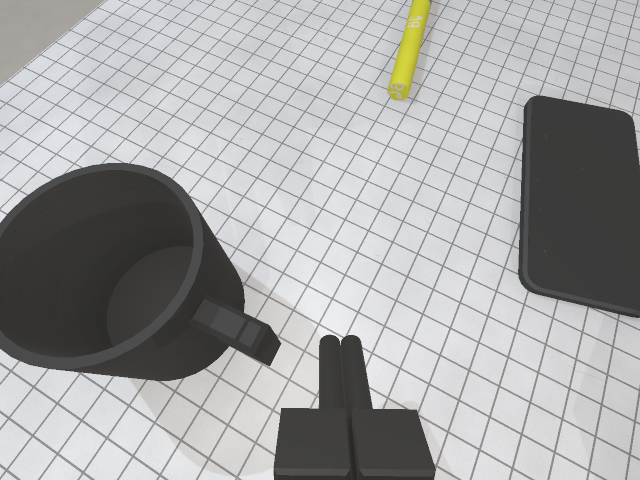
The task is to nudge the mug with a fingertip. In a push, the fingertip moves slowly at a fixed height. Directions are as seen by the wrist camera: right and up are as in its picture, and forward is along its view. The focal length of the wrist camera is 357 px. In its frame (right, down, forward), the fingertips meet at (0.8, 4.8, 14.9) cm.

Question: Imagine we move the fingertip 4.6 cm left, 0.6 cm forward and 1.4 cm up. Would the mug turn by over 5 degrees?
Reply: No.
